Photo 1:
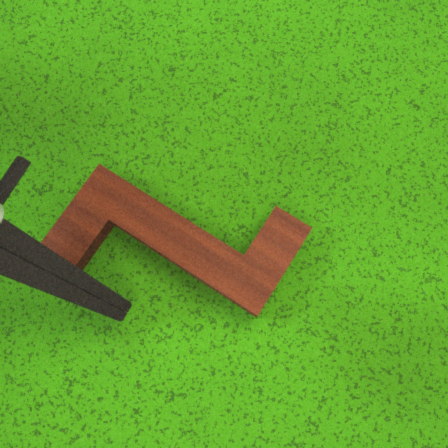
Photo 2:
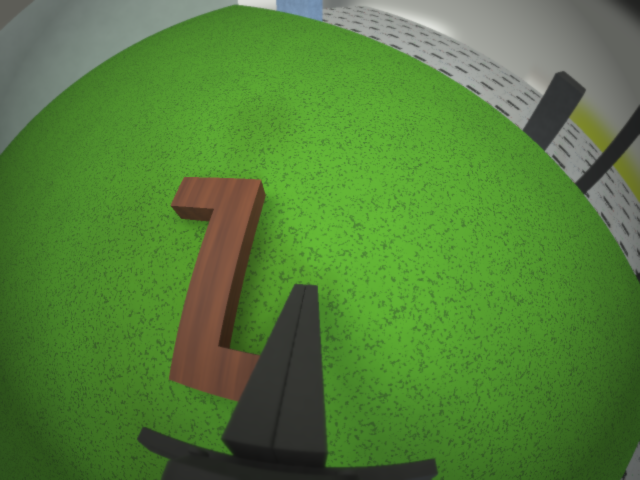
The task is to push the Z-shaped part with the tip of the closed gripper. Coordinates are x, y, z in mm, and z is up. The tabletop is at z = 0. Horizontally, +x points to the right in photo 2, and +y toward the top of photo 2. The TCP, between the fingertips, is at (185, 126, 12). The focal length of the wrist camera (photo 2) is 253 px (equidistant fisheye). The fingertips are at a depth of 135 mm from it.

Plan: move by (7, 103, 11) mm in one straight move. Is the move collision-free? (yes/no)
yes

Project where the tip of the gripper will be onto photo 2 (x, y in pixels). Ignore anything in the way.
(319, 141)
